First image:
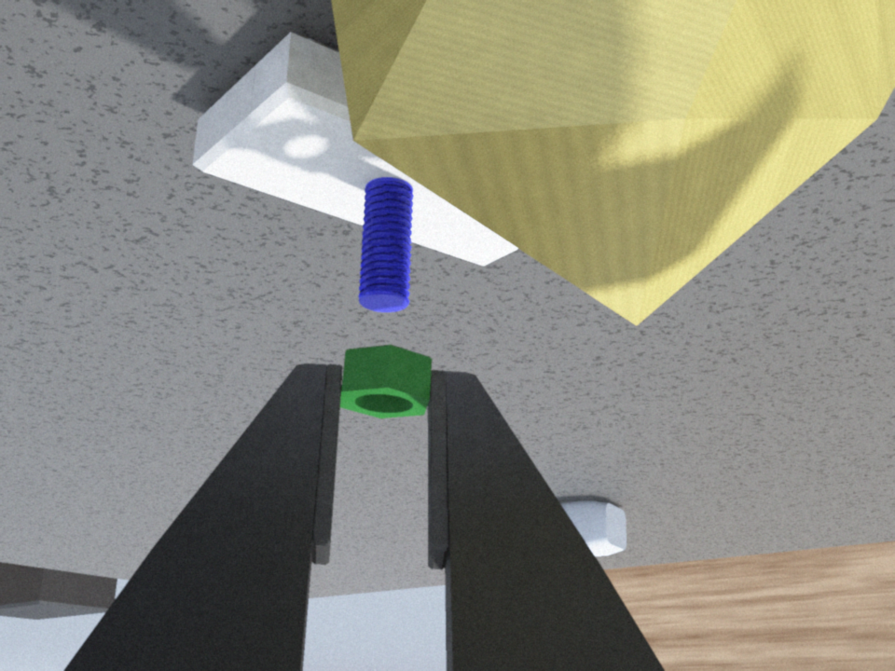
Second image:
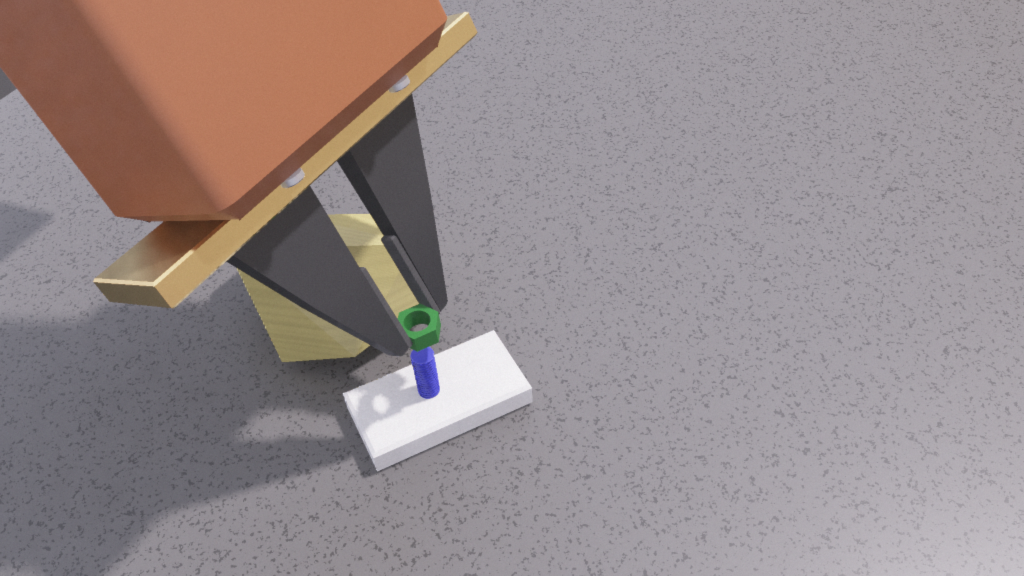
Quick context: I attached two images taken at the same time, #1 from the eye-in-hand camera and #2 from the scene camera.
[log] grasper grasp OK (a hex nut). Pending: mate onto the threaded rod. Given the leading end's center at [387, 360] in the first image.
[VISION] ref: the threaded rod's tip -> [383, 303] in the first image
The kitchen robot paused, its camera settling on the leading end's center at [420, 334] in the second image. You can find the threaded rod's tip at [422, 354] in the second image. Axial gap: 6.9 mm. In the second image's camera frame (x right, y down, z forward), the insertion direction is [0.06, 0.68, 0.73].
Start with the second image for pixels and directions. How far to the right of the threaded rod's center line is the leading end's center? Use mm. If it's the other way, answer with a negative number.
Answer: 0.6

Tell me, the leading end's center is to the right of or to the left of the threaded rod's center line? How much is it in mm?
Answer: Right, 0.6 mm

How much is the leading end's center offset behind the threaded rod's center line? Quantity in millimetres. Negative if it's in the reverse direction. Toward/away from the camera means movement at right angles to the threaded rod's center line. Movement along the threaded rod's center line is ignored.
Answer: 0.5
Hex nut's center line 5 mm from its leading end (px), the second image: [417, 321]
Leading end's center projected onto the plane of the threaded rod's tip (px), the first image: [389, 304]
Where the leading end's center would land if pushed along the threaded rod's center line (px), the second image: [424, 352]
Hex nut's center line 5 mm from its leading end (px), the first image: [383, 402]

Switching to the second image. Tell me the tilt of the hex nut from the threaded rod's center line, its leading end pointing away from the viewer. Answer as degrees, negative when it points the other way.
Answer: 0
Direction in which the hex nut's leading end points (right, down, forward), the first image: [0.06, -0.93, 0.37]

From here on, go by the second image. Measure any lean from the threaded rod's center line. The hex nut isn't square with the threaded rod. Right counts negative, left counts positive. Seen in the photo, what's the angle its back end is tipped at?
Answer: 2°

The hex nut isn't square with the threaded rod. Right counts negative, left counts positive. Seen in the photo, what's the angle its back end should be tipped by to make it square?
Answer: -2°
